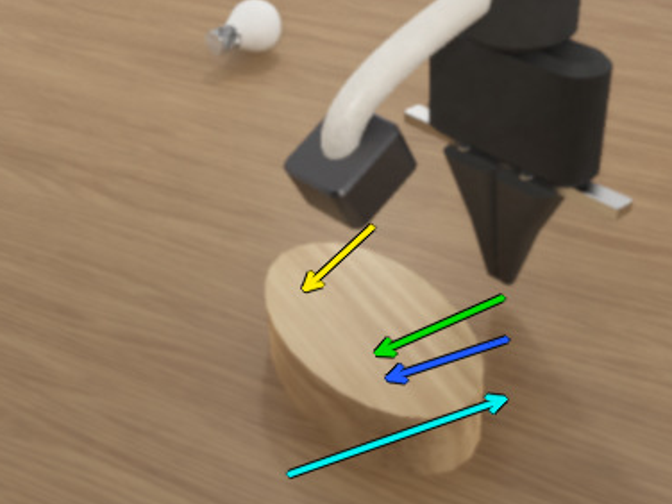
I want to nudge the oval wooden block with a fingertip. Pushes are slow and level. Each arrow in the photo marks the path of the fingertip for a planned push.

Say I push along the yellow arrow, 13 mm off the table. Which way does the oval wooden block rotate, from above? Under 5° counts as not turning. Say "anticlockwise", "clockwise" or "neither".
anticlockwise
